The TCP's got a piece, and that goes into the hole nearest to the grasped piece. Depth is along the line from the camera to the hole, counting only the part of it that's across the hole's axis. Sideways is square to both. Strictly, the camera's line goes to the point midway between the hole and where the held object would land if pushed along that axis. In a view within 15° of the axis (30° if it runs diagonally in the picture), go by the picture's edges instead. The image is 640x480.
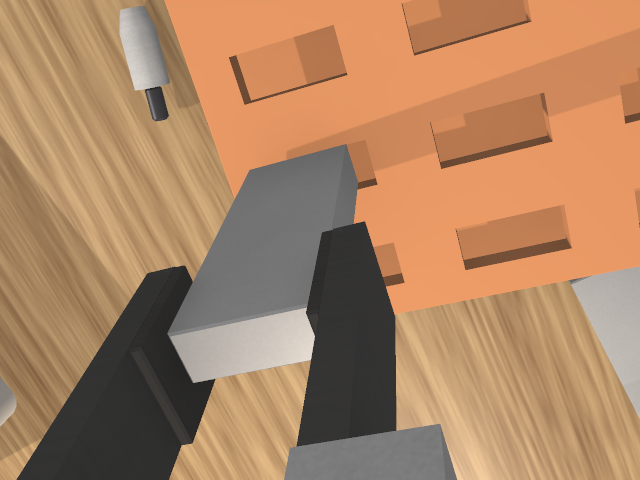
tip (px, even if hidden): (303, 175)
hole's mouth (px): (320, 175)
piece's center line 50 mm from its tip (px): (276, 265)
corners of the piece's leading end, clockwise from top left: (251, 170), (345, 145), (356, 180), (264, 203)
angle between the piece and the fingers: 0°
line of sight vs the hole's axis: 18°
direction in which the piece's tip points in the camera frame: [0.10, -0.48, 0.87]
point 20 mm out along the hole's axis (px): (310, 196)
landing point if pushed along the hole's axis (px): (306, 171)

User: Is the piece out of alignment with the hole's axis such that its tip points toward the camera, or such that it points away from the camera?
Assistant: toward

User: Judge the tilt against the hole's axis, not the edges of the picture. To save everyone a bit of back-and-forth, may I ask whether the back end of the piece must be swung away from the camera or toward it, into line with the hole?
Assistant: Toward

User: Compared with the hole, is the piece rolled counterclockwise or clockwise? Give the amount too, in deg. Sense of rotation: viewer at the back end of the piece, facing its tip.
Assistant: 0°

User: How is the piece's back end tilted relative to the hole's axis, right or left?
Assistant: right

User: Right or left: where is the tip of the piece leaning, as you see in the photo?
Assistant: left
